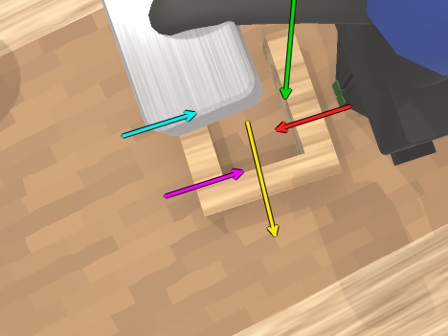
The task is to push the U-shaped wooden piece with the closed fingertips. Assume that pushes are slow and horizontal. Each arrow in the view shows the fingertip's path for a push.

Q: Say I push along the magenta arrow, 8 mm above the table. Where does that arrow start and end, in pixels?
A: From (165, 196) to (241, 172)

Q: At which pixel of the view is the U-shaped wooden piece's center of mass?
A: (252, 135)

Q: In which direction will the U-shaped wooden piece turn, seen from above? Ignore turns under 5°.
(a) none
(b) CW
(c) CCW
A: c
